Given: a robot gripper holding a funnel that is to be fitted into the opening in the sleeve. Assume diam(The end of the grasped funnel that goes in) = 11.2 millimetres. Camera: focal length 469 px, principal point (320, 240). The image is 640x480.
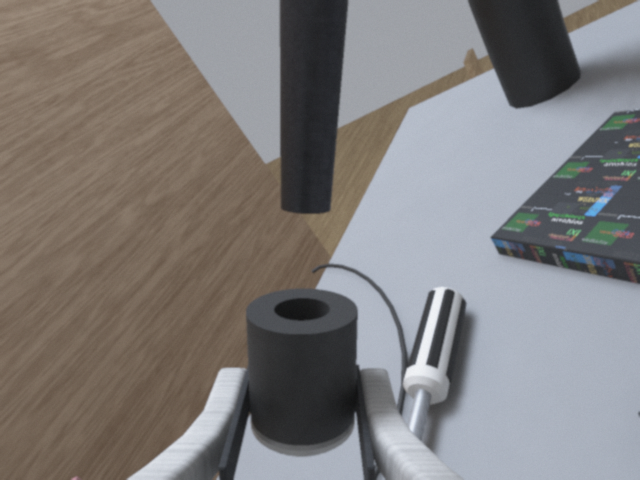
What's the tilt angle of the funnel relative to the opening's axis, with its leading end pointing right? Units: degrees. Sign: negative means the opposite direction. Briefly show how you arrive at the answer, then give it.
Leading end at (305, 208)
30 mm back along its center line: (313, 26)
If it were straight, that would be at (304, 26)
The difference has a component of 8.6 px right
At about 6.2 px/mm, that's 8.6 / 6.2 = 1.4 mm
Its tail end leans asin(1.4 / 30) = 3° that way, so its leading end points left
Answer: -3
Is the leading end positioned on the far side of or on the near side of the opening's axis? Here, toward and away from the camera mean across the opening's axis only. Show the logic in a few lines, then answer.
Leading end at (305, 208), opening at (302, 308)
Gap along the axis ≈ 27.0 mm
Pushed straight in, it lands at (306, 345)
Its miss has a component of 36.7 px to the near side
Scale that way ≈ 2.09 px/mm
Offset = 36.7 / 2.09 = 17.6 mm
Answer: Near side
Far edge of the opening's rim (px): (302, 297)
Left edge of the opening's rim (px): (274, 309)
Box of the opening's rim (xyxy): [273, 298, 329, 320]
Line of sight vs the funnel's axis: 78°
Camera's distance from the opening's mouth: 10.9 cm
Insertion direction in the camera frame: [0.00, 0.96, 0.27]
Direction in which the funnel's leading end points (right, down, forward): [-0.05, 0.96, 0.26]
